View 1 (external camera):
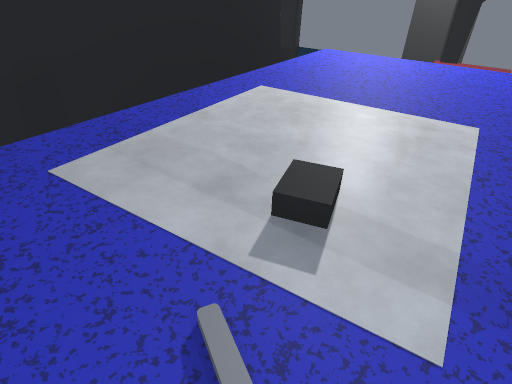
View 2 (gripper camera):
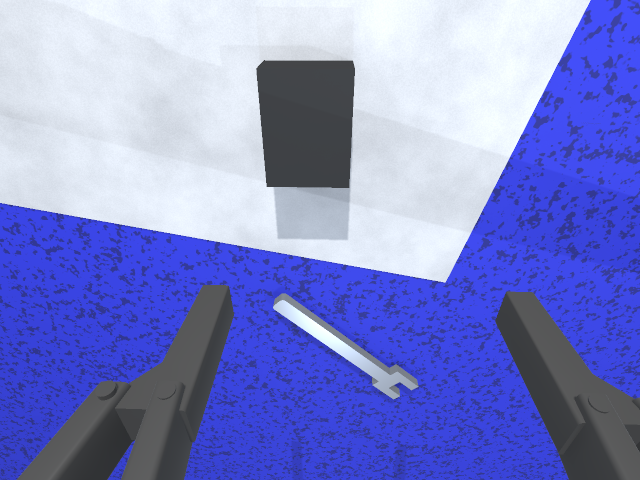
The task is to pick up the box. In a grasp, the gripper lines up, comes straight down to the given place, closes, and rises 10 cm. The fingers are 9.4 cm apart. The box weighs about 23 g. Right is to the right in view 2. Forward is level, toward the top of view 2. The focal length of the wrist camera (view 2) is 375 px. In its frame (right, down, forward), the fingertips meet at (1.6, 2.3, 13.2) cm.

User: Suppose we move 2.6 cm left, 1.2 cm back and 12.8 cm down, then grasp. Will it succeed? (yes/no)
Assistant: yes
